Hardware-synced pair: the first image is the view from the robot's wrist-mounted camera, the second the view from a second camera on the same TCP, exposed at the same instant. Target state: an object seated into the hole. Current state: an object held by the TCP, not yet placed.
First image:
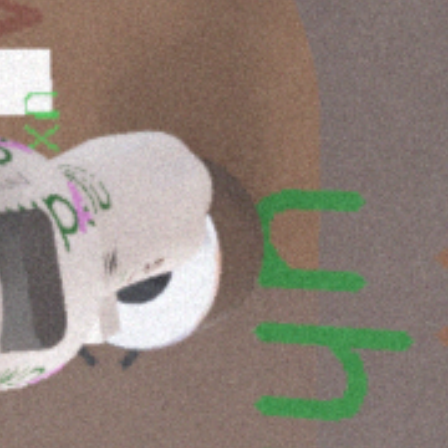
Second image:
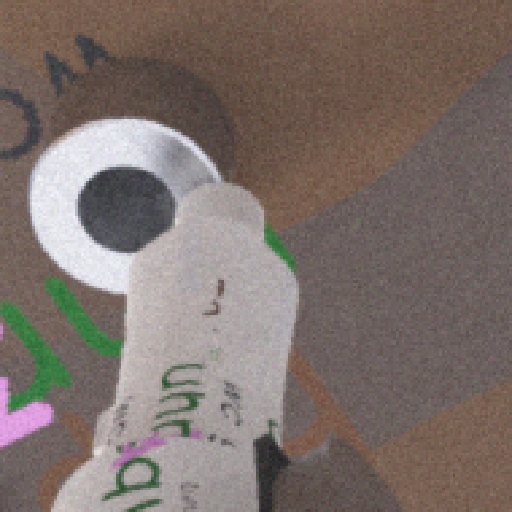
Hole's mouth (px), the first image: [131, 258]
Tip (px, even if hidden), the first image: [173, 188]
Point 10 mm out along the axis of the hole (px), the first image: [86, 274]
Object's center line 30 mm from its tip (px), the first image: [44, 239]
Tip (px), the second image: [221, 218]
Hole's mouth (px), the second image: [126, 210]
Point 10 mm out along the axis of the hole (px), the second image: [113, 270]
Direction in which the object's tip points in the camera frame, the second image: [0.09, -0.40, 0.91]
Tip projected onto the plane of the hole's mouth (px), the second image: [221, 216]
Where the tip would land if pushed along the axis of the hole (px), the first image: [175, 188]
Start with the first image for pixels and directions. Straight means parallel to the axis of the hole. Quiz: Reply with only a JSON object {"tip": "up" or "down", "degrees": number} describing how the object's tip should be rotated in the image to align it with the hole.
{"tip": "down", "degrees": 2}
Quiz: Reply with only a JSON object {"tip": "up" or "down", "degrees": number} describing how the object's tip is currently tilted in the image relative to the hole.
{"tip": "up", "degrees": 2}
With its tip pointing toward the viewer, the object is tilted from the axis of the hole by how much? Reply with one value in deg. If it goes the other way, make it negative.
-2
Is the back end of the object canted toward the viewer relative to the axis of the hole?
Yes
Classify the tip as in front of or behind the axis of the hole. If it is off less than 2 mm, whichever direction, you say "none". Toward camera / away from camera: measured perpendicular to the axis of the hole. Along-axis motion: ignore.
In front
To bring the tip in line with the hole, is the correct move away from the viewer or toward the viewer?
Away
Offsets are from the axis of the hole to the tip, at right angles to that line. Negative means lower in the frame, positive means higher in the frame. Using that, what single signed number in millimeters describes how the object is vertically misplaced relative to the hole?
+5 mm
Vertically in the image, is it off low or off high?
High
